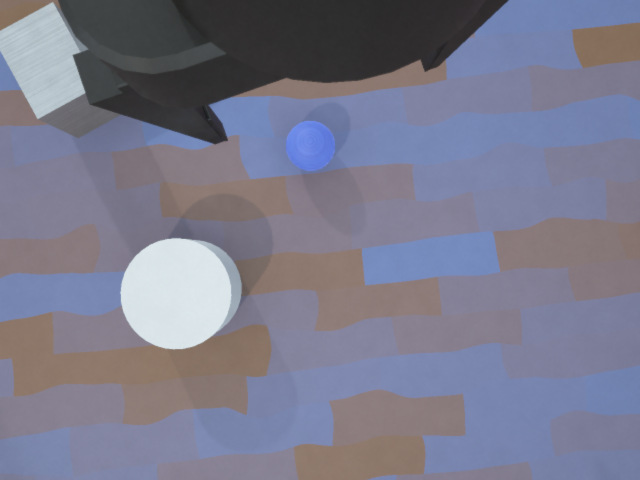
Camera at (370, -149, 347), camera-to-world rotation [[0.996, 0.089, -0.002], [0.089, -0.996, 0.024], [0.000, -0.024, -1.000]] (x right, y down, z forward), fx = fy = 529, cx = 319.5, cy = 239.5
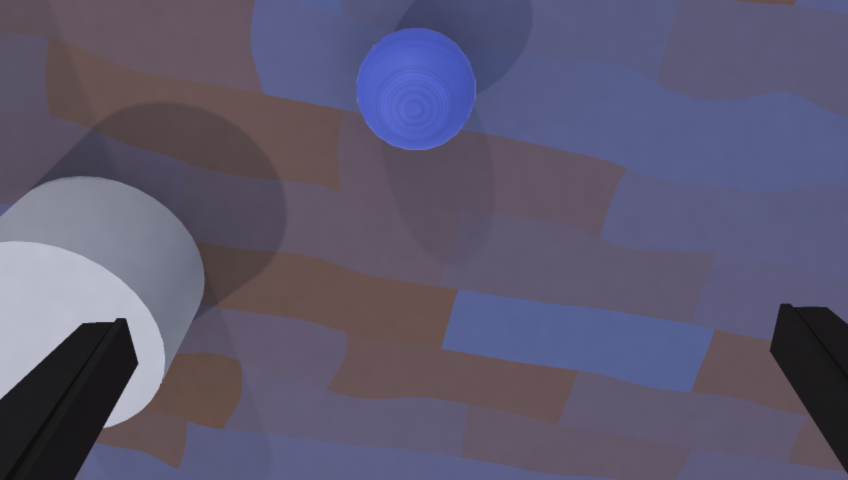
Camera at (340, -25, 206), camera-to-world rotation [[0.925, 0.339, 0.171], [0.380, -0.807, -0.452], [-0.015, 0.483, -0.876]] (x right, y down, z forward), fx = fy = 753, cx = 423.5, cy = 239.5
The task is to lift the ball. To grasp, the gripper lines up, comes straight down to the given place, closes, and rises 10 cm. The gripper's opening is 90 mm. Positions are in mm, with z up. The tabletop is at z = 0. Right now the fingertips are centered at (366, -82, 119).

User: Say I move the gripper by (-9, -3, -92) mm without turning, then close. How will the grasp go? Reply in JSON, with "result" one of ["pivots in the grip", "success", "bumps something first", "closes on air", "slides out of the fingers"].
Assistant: {"result": "slides out of the fingers"}

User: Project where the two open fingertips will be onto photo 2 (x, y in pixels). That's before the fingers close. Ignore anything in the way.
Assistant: (224, 114) and (588, 103)

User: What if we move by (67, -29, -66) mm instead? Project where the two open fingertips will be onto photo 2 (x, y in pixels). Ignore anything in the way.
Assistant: (465, 352) and (828, 345)

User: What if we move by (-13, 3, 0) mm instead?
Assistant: (43, 295) and (703, 280)

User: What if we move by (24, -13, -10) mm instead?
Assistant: (282, 409) and (830, 400)

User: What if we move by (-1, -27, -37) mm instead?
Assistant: (164, 328) and (616, 319)
